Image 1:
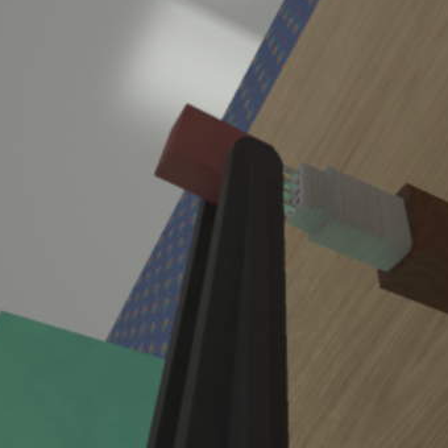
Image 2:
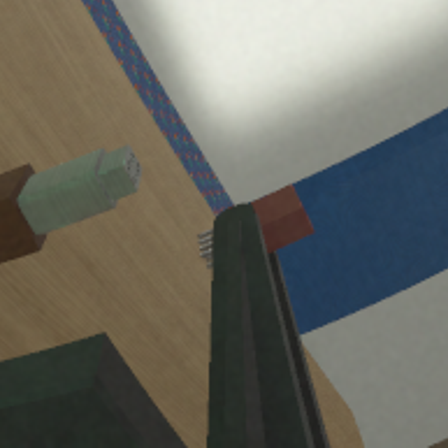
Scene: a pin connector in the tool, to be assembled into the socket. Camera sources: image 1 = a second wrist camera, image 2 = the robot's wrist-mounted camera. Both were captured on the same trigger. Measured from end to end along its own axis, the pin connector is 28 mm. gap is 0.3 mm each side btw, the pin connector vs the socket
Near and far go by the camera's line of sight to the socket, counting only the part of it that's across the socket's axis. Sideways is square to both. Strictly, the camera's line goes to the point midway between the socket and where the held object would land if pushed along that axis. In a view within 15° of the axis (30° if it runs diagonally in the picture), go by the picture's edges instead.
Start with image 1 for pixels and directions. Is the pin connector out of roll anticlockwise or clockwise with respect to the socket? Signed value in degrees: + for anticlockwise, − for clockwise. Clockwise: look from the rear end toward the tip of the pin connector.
0.0
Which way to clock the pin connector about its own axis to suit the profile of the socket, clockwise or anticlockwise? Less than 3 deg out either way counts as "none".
none
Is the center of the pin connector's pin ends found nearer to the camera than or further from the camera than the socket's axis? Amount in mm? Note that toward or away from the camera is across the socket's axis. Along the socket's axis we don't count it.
32.3 mm nearer
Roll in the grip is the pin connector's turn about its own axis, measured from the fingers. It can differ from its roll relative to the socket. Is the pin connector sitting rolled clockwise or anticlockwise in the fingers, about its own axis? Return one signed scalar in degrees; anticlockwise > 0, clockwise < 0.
0.0
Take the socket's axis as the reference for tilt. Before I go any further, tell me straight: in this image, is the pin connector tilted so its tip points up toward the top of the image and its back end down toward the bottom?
No
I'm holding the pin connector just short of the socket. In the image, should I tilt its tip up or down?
Up
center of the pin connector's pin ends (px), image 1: (291, 196)
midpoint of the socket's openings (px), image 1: (293, 191)
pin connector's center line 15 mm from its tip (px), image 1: (227, 165)
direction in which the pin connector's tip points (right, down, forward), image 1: [0.86, 0.44, 0.25]
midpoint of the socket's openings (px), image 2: (133, 167)
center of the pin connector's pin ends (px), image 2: (202, 251)
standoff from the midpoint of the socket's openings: 12.0 mm
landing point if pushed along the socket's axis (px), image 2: (159, 267)
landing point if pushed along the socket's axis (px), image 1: (340, 216)
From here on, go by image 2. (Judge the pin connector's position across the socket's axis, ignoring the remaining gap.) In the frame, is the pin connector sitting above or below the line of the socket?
Below
